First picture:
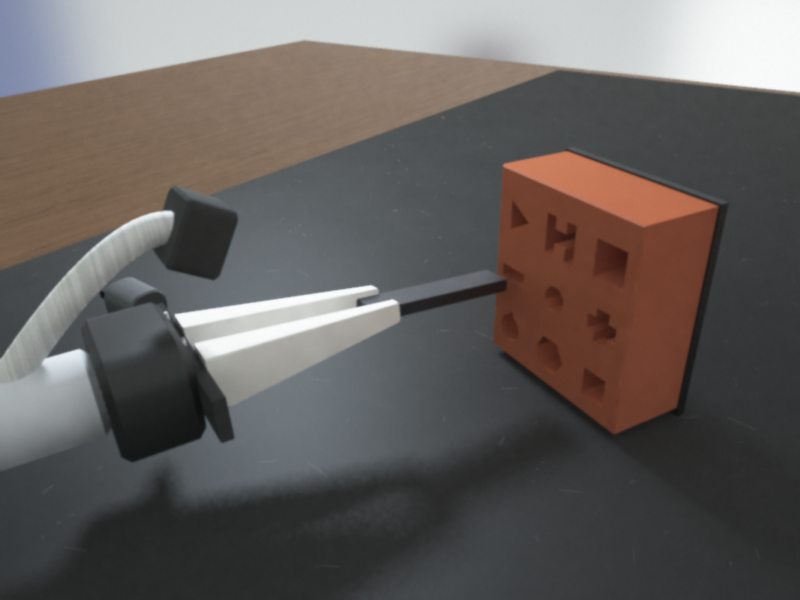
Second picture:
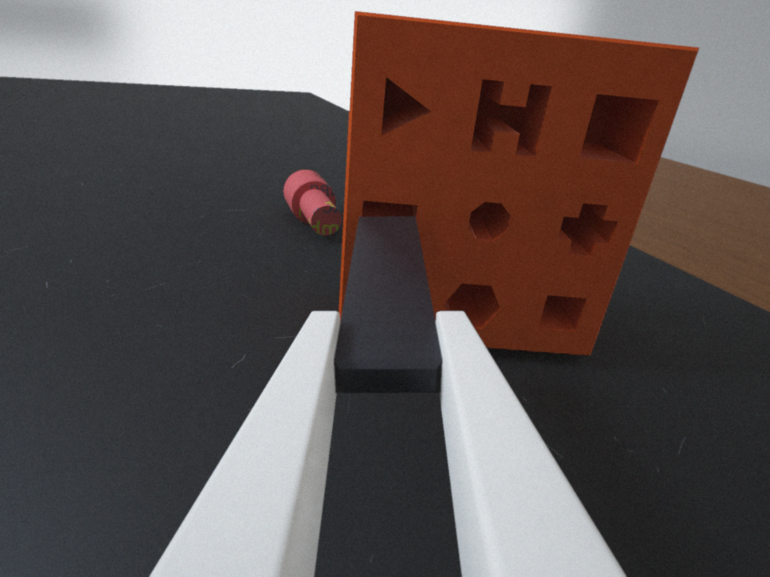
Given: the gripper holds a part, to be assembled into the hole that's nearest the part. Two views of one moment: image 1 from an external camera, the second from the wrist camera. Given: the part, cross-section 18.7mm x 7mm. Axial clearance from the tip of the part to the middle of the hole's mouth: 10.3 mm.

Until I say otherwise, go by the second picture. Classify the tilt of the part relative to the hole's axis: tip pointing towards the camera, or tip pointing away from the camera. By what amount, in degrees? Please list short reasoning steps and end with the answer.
If it were straight, the part would be seen about 20° from end-on
It's seen about 18° from end-on
Its tail end leans 20 - 18 = 2° towards the camera, so its tip points away from the camera
Final answer: Away, 2°
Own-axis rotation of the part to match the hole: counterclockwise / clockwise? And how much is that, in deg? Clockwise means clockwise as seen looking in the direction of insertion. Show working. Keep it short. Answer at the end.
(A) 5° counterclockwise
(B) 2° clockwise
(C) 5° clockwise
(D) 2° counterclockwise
Across its tip, its midline runs from [362, 225] to [411, 225]
Matched to the hole, that would run from [362, 223] to [411, 227]
So it's rolled about 5° counterclockwise
Final answer: C
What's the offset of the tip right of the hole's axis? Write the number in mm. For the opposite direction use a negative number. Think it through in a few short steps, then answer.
Tip at [387, 225], hole at [389, 213]
Gap along the axis ≈ 10.3 mm
Pushed straight in, it lands at [387, 215]
Its miss has a component of 2.0 px left
Scale that way ≈ 2.82 px/mm
Offset = 2.0 / 2.82 = 0.7 mm
Final answer: -0.7
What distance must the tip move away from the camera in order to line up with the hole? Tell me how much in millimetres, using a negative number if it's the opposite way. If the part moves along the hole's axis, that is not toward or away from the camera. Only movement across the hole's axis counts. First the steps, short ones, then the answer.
The second picture: tip at [387, 225], hole at [389, 213]
The first picture: tip at [498, 279], hole at [513, 274]
Let g be the gap along the axis, d the offset away from the second picture's camera, and s the offset to the right in the second picture
s ≈ -0.7 mm
In the second picture it looks 4.1 mm out along the axis: 0.32 g + 0.95 d + 0.01 s = 4.1
In the first picture it looks 9.0 mm out along the axis: 0.83 g + 0.25 d - 0.51 s = 9.0
Solving: g = 10.1 mm, d = 0.9 mm
Final answer: -0.9
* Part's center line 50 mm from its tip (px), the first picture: [422, 297]
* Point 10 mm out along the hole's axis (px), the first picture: [499, 278]
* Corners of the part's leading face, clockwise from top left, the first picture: [489, 271], [506, 280], [506, 288], [489, 279]
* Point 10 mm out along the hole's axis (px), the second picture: [389, 222]
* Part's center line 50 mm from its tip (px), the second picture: [387, 290]
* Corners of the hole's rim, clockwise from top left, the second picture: [362, 200], [417, 205], [415, 225], [361, 220]
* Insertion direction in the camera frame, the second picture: [0.00, -0.46, 0.89]
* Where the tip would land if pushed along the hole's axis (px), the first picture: [512, 275]
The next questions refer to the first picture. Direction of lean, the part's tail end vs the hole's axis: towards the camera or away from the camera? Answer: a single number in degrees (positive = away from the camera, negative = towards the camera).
-1
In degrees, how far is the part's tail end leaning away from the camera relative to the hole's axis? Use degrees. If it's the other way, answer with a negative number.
-1
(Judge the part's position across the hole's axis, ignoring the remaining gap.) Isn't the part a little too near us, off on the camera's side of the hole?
No
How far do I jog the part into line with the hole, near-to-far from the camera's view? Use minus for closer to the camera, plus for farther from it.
-1.0 mm
